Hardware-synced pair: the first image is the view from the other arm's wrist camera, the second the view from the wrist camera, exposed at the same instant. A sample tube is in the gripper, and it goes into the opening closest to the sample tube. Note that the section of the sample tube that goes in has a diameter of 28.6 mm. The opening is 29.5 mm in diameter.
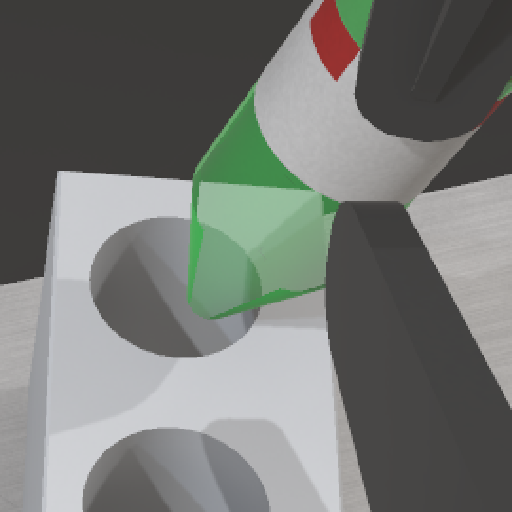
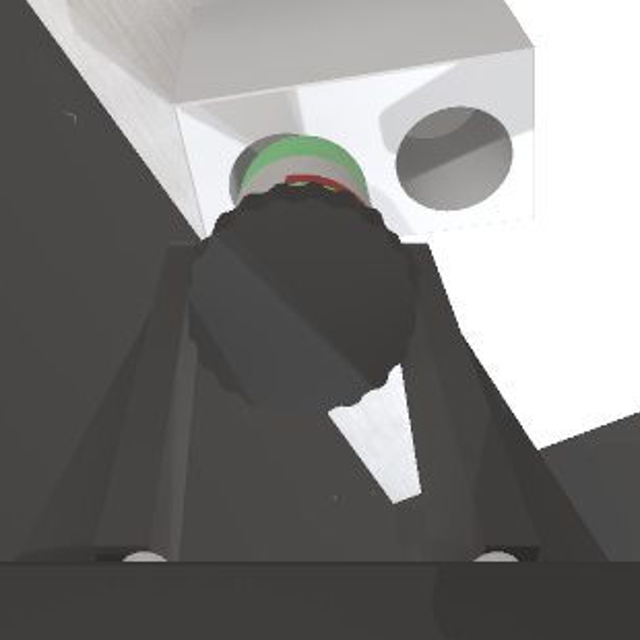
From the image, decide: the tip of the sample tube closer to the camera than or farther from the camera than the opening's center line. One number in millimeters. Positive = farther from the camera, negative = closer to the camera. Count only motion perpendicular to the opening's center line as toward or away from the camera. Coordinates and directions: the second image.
-5
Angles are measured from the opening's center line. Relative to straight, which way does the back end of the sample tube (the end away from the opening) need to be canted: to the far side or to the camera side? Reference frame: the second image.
Far side
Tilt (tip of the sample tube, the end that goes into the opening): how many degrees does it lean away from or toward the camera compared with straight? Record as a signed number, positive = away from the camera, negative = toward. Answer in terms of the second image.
16°
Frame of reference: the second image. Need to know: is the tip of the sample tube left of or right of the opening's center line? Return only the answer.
Right
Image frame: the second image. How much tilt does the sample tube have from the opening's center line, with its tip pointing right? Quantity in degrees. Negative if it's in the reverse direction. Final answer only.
+2
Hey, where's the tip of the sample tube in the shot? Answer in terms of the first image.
[206, 301]
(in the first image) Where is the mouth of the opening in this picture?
[175, 285]
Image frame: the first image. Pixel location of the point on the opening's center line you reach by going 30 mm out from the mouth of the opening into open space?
[202, 173]
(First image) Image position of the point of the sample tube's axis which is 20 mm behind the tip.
[260, 234]
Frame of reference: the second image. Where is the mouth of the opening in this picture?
[285, 185]
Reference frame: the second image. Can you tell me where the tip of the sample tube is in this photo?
[305, 173]
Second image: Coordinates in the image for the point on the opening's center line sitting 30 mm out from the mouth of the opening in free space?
[288, 249]
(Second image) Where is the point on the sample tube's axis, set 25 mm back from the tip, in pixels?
[304, 198]
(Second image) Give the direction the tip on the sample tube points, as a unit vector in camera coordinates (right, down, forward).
[0.04, -0.34, 0.94]
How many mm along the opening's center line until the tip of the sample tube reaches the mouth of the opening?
4 mm
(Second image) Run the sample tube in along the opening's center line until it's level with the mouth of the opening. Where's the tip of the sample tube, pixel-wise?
[304, 166]
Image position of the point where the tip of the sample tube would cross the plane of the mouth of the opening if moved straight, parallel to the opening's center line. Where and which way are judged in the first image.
[203, 314]
